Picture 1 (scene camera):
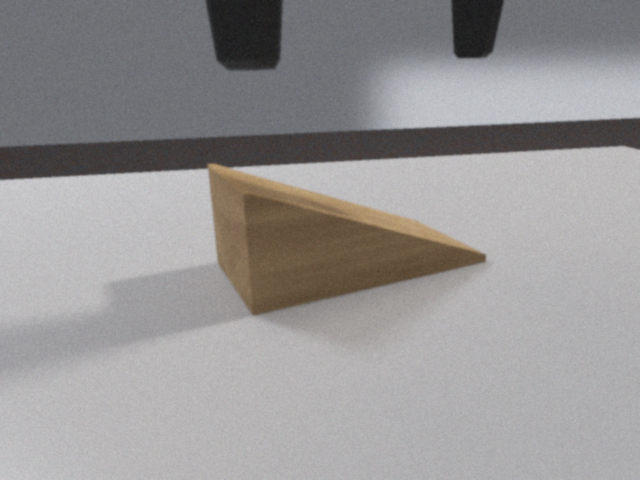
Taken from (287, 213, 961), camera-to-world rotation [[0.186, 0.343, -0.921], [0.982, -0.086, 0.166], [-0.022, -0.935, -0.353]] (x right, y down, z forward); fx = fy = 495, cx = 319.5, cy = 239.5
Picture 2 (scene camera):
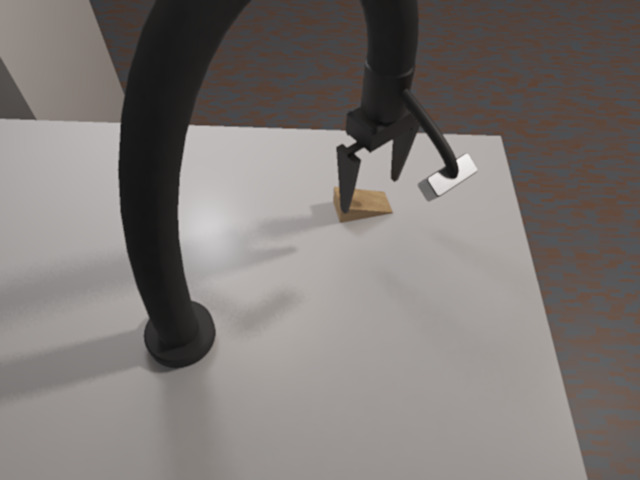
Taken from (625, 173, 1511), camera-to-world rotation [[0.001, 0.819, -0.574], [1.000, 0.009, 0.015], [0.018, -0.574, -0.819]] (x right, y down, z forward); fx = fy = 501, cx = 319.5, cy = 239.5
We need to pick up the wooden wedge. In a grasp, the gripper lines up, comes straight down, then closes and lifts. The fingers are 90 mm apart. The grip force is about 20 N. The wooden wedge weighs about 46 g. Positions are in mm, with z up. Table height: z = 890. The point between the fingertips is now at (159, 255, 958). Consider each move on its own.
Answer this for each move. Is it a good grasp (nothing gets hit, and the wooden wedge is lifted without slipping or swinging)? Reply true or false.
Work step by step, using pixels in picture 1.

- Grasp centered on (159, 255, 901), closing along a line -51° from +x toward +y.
Open fingertips: (277, 330) and (455, 227)
Their height above the table: 11 mm
Way in: clear.
The fingers overlap it by 6 mm from their tips.
They meet a corner or a slope.
That's too steep for friction to hold.
Answer: false

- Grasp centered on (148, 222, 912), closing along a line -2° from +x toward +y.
Open fingertips: (259, 192) and (279, 301)
Their height above the table: 22 mm
Way in: clear.
The fingers overlap it by 15 mm from their tips.
Width at the pads: 48 mm
Once gripped, the pads press on it about 10° from head-on.
Weight: about 46 g
Center of mass: (318, 235), 19 mm horizontally from the middle of where it's gripped
The pads can hold that.
Answer: true

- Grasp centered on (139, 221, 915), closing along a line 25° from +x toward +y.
Open fingertips: (201, 186) and (351, 257)
Their height above the table: 25 mm
Way in: clear.
The fingers overlap it by 12 mm from their tips.
Width at the pads: 45 mm
Once gripped, the pads press on it about 5° from head-on.
Weight: about 46 g
Center of mass: (318, 235), 23 mm horizontally from the middle of where it's gripped
The pads can hold that.
Answer: true
